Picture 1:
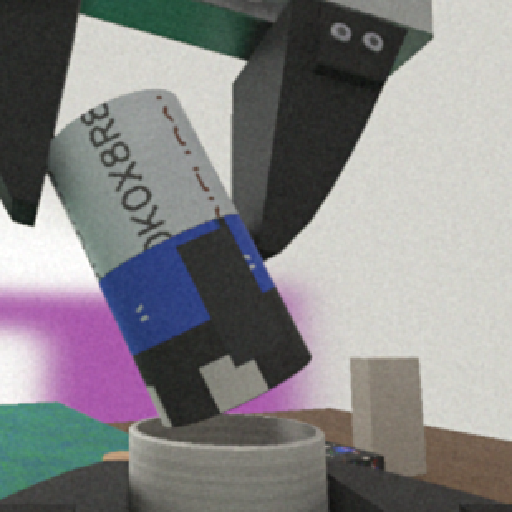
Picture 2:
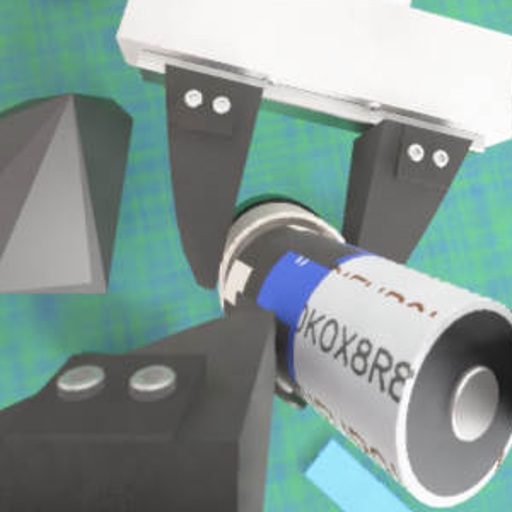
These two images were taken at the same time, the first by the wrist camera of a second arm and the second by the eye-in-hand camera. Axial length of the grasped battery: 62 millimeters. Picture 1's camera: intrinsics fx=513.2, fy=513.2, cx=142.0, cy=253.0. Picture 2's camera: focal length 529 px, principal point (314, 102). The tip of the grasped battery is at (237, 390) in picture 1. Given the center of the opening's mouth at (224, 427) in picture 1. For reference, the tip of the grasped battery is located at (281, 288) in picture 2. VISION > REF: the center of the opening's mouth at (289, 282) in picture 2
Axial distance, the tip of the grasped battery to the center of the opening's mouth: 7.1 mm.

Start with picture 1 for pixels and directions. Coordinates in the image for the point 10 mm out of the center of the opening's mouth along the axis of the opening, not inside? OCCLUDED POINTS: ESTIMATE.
(222, 376)

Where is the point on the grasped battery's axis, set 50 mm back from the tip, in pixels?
(132, 177)

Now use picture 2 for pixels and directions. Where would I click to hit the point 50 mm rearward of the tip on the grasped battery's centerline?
(422, 371)

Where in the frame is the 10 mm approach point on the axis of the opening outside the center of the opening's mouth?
(294, 291)

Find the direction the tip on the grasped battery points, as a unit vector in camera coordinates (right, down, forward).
[-0.57, -0.01, 0.82]

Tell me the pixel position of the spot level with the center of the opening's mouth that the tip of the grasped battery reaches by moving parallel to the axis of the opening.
(278, 282)

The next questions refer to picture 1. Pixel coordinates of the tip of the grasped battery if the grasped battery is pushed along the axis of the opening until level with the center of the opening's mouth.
(238, 426)

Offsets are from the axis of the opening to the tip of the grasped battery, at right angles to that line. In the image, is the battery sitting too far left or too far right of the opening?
Right

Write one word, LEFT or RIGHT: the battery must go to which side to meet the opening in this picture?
LEFT

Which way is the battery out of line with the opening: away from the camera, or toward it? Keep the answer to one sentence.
It is out of line away from the camera.

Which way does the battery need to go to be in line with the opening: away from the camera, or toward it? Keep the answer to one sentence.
It needs to go toward the camera.
